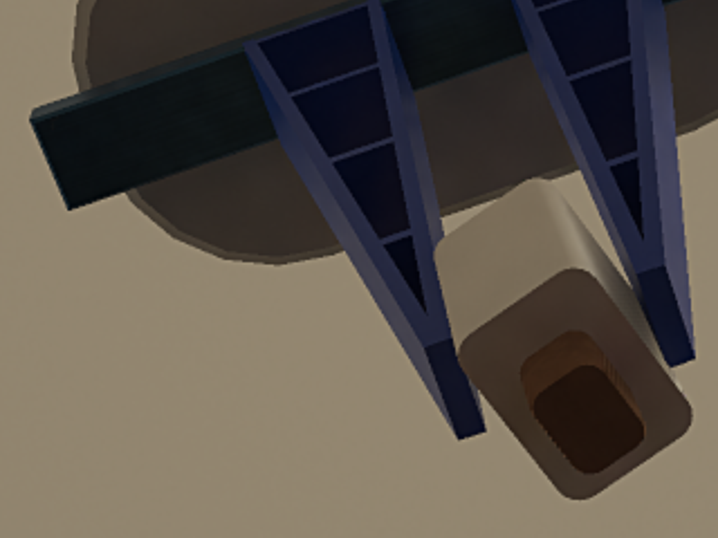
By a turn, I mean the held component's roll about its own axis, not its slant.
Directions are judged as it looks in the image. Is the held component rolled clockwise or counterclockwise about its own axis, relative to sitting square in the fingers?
Counterclockwise

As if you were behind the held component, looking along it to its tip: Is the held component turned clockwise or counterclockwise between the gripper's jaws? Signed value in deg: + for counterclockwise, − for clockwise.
-17

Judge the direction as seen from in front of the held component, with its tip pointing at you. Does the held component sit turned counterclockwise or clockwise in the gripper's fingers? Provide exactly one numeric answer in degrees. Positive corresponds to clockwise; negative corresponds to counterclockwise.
-17

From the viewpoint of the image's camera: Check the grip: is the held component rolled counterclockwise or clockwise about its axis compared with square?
Counterclockwise
